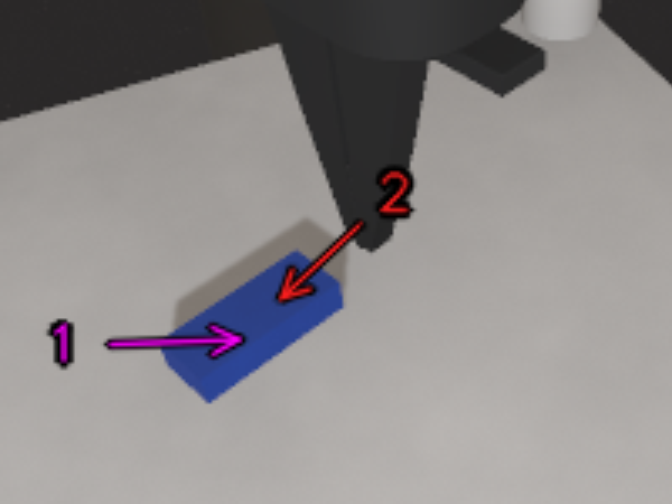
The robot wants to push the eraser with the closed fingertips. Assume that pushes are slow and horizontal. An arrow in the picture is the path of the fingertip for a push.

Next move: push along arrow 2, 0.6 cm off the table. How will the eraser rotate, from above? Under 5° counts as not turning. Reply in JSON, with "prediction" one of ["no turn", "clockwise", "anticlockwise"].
{"prediction": "no turn"}
